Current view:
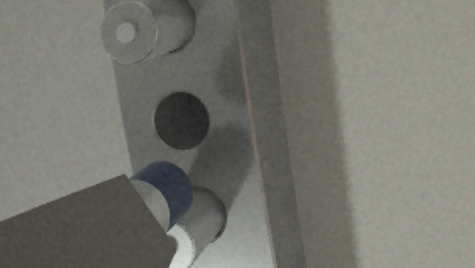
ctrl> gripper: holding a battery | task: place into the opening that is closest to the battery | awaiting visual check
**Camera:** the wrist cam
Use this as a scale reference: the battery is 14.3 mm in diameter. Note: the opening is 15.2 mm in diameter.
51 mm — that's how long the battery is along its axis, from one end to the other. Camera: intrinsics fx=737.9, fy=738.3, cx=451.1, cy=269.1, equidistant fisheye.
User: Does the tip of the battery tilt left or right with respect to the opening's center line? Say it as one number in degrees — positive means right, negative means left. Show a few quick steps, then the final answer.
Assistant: Tip at (164, 191)
10 mm back along its center line: (147, 205)
If it were straight, that would be at (147, 205)
The difference has a component of 0.0 px right
At about 4.25 px/mm, that's 0.0 / 4.25 = 0.0 mm
Its tail end leans asin(0.0 / 10) = 0° that way
So: 0
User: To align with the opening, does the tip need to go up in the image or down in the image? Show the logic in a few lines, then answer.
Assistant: Tip at (164, 191), opening at (180, 121)
Gap along the axis ≈ 27.3 mm
Pushed straight in, it lands at (202, 160)
Its miss has a component of 39.3 px down in the image
Scale that way ≈ 3.82 px/mm
Offset = 39.3 / 3.82 = 10.3 mm
So: up
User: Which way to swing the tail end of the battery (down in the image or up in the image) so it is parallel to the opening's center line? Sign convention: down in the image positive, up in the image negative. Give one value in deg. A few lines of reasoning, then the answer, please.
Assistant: Tip at (164, 191)
10 mm back along its center line: (147, 205)
If it were straight, that would be at (147, 205)
The difference has a component of 0.0 px up in the image
At about 4.56 px/mm, that's 0.0 / 4.56 = 0.0 mm
Its tail end leans asin(0.0 / 10) = 0° that way
So: 0
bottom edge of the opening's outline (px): (183, 150)
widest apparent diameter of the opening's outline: 59 px
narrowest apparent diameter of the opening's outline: 54 px
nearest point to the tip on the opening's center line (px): (138, 147)
